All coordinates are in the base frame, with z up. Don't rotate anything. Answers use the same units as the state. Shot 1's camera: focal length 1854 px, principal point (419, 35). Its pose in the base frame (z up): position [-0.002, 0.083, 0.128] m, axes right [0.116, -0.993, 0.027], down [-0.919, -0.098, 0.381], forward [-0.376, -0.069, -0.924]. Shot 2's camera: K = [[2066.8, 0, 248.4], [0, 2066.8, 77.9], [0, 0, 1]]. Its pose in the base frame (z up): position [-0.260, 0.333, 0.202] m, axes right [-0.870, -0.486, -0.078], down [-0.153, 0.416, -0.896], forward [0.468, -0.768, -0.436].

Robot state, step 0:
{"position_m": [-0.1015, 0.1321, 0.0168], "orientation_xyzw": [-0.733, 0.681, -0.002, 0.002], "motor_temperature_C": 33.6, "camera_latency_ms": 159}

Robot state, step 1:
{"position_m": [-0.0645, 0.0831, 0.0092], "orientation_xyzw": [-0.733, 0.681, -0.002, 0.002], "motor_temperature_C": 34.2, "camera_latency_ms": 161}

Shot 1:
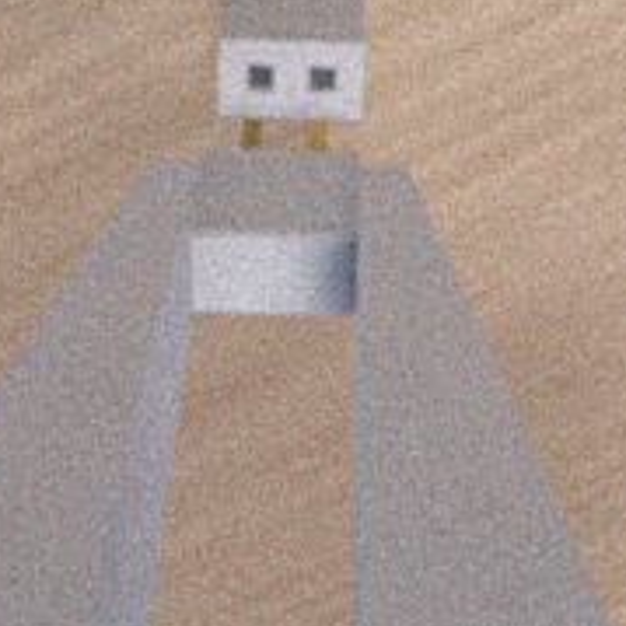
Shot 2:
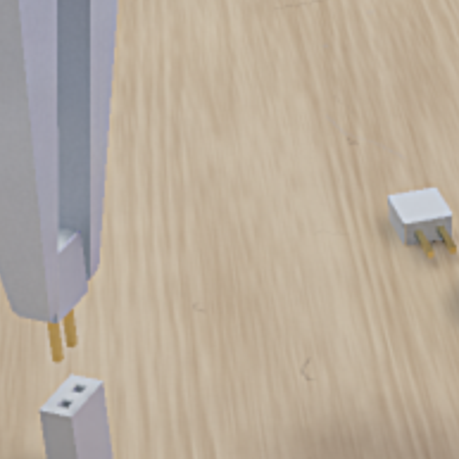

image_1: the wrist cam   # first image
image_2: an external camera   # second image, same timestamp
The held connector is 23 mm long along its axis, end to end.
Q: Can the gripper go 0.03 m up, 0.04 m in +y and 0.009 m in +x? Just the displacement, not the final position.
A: [0.0090, 0.0400, 0.0300]
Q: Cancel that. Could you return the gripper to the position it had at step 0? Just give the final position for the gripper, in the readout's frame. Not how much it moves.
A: [-0.1015, 0.1321, 0.0168]
